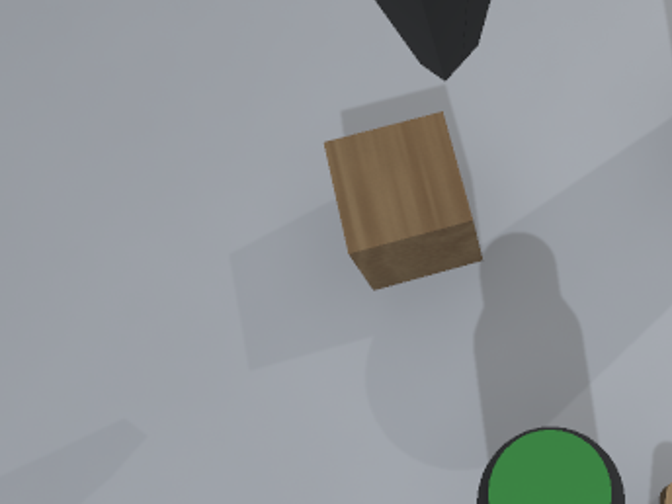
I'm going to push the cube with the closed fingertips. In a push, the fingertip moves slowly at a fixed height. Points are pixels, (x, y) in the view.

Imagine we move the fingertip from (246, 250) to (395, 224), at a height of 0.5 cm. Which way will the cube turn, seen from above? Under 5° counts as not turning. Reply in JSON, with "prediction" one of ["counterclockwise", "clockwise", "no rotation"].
{"prediction": "no rotation"}
